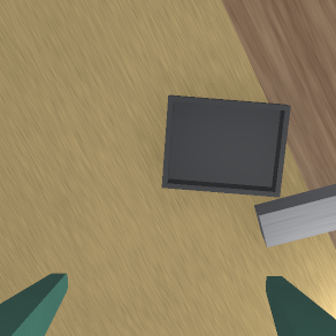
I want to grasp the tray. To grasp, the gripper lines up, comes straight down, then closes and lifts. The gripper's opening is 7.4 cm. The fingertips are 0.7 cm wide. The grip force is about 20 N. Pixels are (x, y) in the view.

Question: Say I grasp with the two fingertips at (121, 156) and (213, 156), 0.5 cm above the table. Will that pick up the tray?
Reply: Yes
